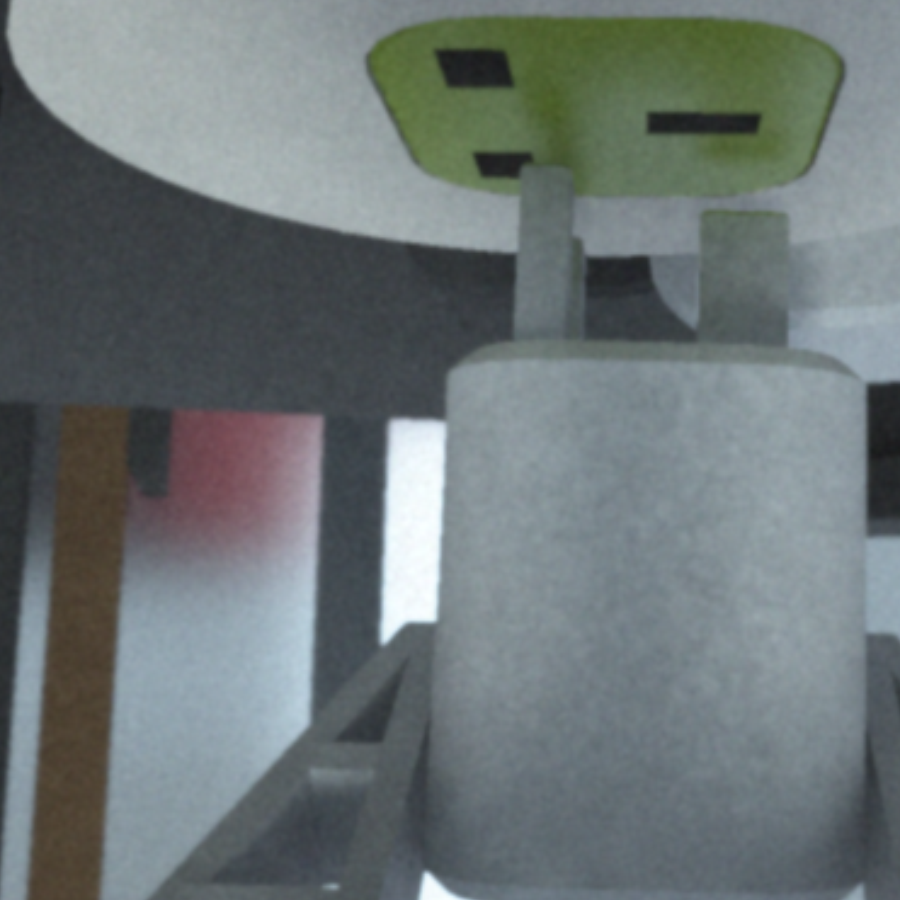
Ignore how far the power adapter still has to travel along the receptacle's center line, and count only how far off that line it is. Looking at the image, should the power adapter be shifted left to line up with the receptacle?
Yes

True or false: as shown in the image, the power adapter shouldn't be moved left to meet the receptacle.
False

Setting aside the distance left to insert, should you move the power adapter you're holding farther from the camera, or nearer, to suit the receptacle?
Nearer

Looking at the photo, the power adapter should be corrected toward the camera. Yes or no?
Yes
